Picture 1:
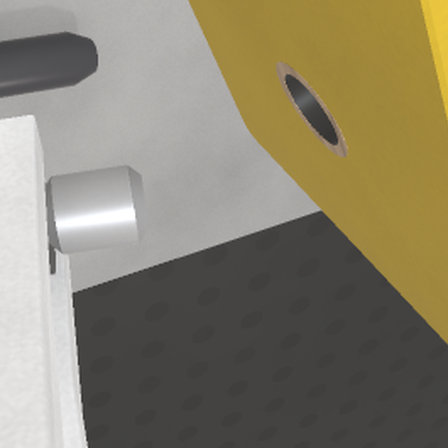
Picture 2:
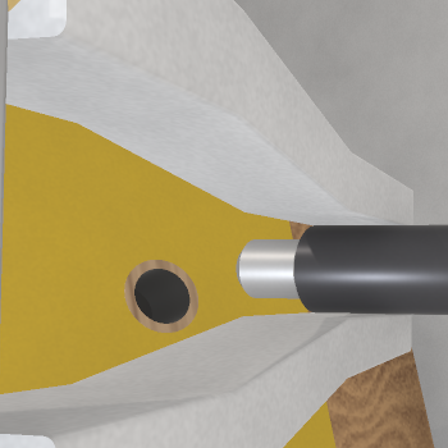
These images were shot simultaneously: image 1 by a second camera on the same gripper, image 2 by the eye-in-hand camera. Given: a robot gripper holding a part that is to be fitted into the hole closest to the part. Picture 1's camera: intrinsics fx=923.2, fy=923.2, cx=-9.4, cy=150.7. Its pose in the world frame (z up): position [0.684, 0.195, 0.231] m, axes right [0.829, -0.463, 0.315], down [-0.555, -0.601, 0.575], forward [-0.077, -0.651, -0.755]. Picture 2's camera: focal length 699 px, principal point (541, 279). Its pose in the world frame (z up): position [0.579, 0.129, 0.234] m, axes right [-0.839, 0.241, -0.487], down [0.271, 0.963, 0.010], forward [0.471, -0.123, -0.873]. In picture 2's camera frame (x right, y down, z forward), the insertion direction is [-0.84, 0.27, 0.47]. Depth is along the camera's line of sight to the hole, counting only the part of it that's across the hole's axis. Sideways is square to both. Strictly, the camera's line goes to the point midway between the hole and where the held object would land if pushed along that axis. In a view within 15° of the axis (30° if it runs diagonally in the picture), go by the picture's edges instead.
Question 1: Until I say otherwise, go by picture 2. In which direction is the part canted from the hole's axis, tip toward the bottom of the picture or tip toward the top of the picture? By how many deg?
21.4° up
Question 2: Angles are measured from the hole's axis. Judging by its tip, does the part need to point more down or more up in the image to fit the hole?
down
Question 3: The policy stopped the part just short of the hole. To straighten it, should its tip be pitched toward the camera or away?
Its tip should be pitched away from the camera.
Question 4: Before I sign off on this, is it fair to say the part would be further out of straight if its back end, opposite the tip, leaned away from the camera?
Yes
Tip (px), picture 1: (145, 202)
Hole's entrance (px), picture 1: (311, 109)
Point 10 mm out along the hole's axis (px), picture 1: (249, 149)
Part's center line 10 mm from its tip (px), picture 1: (74, 212)
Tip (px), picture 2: (248, 268)
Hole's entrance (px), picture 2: (163, 296)
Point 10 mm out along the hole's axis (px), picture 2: (192, 283)
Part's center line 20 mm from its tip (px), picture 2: (346, 269)
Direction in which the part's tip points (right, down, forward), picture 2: [-0.98, -0.01, 0.17]
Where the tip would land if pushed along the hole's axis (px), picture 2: (168, 303)
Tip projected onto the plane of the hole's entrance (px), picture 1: (304, 98)
